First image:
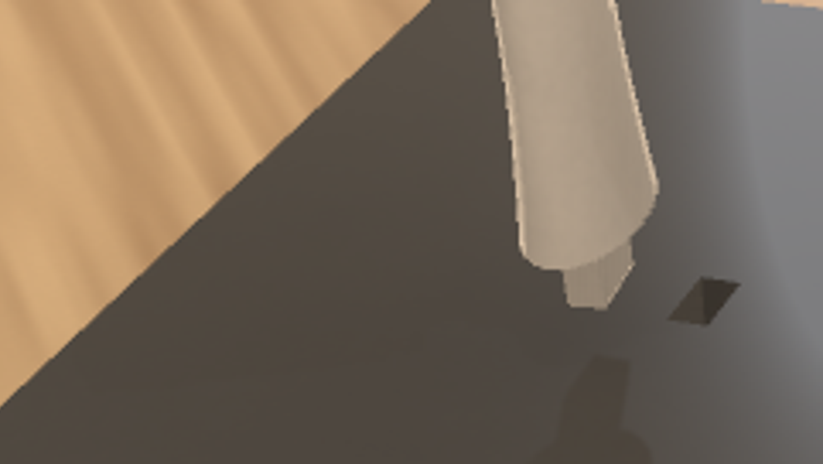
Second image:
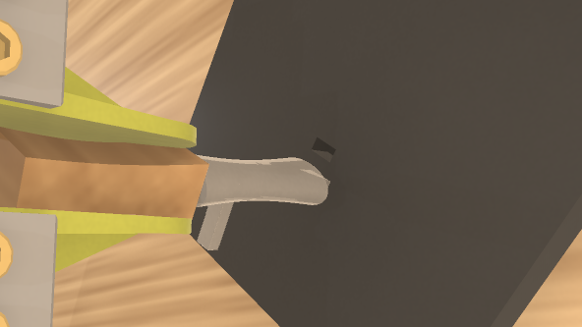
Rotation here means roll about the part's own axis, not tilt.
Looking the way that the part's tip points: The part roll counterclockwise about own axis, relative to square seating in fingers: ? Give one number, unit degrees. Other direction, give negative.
-25.7
